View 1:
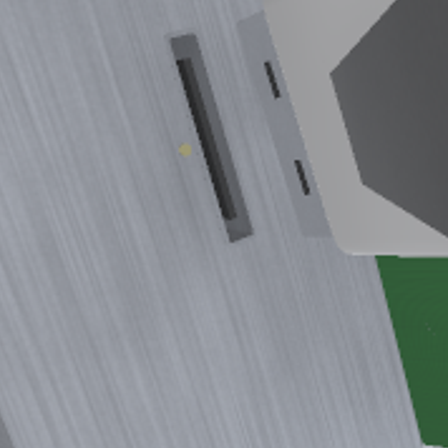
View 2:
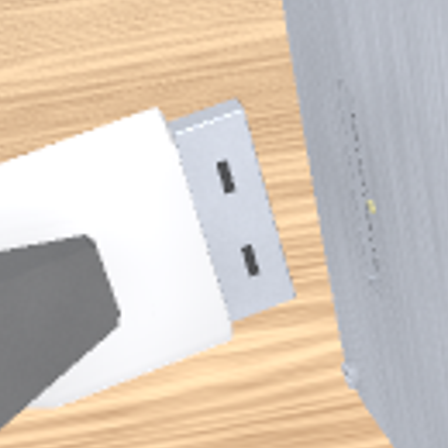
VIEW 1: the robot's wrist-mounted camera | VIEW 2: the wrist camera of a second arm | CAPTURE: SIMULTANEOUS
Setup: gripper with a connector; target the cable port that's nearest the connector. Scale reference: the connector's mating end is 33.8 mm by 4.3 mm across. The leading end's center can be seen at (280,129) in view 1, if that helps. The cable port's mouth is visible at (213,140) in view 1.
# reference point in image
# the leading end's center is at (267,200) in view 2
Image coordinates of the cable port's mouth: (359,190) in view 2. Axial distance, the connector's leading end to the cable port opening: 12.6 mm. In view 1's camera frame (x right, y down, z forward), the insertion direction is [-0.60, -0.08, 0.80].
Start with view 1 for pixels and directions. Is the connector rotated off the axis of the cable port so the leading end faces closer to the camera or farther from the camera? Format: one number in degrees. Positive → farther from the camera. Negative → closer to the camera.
-1.4

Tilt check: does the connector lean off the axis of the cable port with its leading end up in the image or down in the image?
down

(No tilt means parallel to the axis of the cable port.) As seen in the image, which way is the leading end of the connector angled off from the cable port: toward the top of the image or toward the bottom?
bottom

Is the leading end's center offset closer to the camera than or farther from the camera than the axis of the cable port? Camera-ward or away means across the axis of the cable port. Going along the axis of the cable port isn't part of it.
farther

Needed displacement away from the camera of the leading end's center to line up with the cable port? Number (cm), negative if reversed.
-0.53
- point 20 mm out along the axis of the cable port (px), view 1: (275,138)
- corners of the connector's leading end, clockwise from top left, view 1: (234,22), (258,17), (323,227), (302,237)
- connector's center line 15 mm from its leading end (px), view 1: (337,117)
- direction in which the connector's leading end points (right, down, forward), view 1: [-0.61, 0.00, 0.79]
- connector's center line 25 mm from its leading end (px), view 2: (108,259)
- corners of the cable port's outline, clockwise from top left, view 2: (338,82), (349,94), (380,293), (368,278)
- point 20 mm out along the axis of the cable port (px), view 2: (231,232)
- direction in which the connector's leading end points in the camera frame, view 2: [0.89, -0.35, 0.28]
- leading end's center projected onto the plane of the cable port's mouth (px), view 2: (346,175)
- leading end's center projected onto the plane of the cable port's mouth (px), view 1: (242,131)

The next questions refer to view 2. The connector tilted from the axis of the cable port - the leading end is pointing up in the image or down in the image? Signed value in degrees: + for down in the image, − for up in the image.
-2.2
